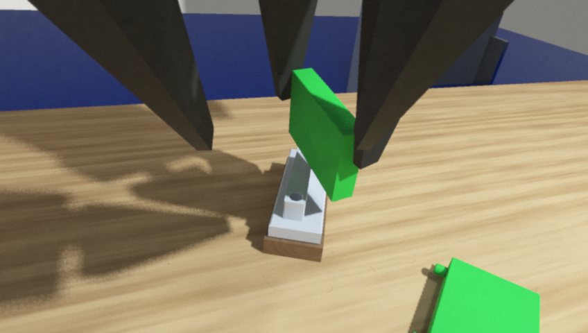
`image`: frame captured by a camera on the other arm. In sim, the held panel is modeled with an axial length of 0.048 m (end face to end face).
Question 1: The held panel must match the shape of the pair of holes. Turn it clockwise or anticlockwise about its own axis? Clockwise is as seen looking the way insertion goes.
Clockwise

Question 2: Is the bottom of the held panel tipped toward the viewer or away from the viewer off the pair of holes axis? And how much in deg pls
8° away

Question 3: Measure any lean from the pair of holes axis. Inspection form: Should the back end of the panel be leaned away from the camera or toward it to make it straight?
The back end should be leaned 8° away from the camera.

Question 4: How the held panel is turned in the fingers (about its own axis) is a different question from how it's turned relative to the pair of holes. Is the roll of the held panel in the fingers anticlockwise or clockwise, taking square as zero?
Clockwise

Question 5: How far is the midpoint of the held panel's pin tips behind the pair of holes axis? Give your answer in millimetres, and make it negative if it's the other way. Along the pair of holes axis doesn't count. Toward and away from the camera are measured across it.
-1.0
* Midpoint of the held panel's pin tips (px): (316, 169)
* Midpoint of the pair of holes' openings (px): (301, 171)
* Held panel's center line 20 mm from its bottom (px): (319, 142)
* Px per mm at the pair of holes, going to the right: 1.7
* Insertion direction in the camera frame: [-0.08, 0.83, 0.55]
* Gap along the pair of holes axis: 3.5 mm
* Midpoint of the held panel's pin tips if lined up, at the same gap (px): (301, 166)
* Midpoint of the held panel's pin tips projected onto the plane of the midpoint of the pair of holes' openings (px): (315, 174)
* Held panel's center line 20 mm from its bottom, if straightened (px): (320, 139)
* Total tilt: 8°
